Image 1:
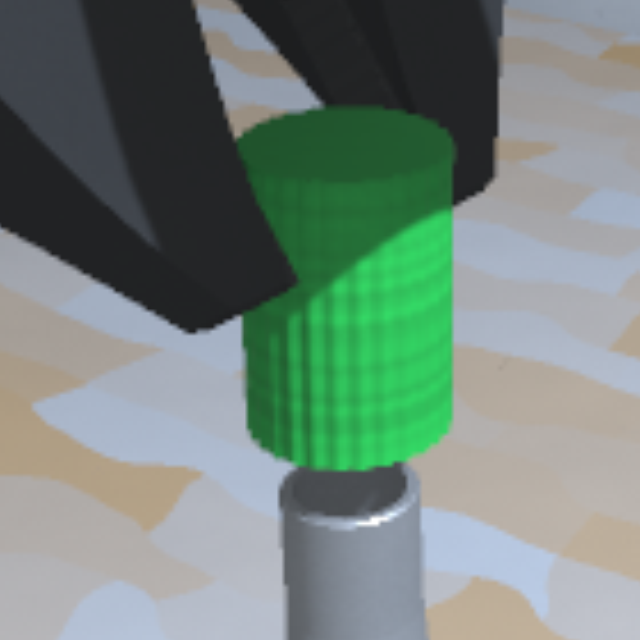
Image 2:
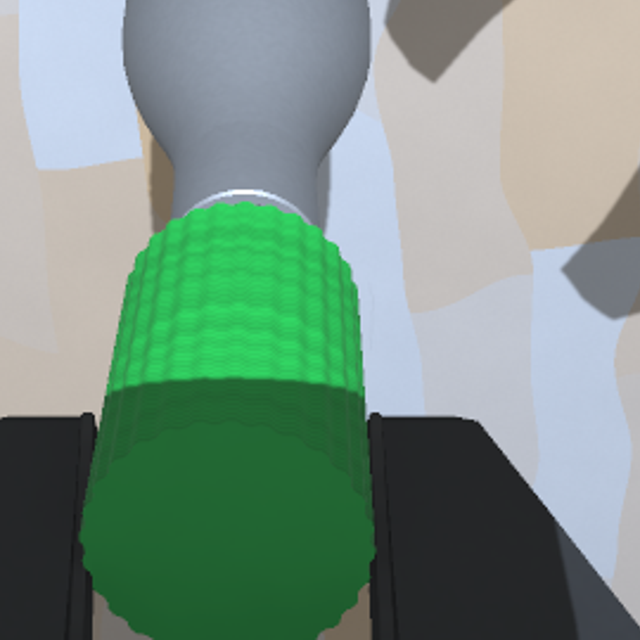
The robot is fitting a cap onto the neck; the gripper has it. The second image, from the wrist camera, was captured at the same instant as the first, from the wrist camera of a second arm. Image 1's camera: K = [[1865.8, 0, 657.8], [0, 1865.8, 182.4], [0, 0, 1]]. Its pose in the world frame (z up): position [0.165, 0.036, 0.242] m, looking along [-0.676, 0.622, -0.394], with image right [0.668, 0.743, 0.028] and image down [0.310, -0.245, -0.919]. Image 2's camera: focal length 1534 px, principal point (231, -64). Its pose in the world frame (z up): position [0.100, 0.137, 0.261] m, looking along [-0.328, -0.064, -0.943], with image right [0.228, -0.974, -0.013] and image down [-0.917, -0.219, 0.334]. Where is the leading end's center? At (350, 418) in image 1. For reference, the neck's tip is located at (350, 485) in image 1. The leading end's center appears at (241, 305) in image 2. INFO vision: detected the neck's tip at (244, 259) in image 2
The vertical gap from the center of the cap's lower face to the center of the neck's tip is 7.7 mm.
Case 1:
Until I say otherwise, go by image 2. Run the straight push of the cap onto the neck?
Yes. It's lined up and straight, so guide it straight on.
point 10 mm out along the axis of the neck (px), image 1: (346, 397)
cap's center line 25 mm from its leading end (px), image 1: (345, 181)
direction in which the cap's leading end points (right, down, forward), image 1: [-0.04, 0.93, 0.37]
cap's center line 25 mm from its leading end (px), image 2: (229, 506)
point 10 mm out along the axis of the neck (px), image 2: (244, 323)
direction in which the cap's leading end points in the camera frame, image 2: [0.04, -0.33, 0.94]
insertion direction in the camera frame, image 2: [0.01, -0.33, 0.94]
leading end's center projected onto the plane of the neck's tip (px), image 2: (242, 256)
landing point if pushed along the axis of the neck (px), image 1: (353, 485)
